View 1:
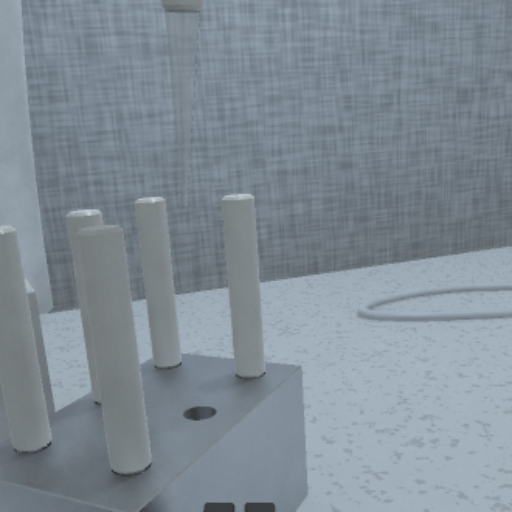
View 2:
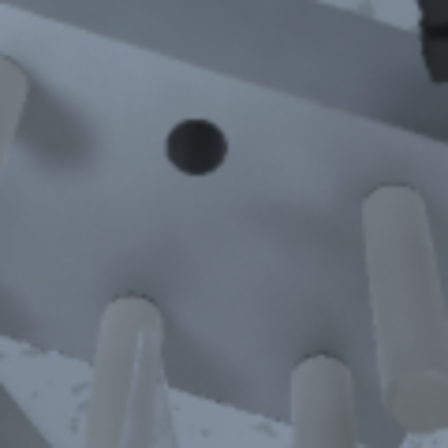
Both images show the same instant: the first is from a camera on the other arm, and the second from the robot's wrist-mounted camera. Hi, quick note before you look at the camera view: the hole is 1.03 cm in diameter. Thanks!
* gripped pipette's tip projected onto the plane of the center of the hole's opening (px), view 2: (168, 147)
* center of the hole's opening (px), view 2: (196, 147)
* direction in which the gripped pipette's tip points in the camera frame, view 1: [-0.02, 0.94, 0.35]
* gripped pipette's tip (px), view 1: (183, 207)
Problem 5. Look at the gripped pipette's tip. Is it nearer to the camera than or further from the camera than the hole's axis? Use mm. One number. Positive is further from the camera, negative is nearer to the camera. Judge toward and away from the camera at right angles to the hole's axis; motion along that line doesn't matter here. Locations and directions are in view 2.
0.4
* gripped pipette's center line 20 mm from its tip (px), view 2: (148, 393)
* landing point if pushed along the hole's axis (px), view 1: (202, 406)
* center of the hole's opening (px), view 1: (199, 413)
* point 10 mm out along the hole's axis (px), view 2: (194, 172)
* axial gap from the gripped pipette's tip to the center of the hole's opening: 61.3 mm
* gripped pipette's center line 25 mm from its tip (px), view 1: (183, 114)
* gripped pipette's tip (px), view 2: (148, 329)
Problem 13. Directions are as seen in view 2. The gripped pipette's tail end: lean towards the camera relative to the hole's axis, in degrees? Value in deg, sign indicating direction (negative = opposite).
6.4
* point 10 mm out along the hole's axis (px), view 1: (196, 382)
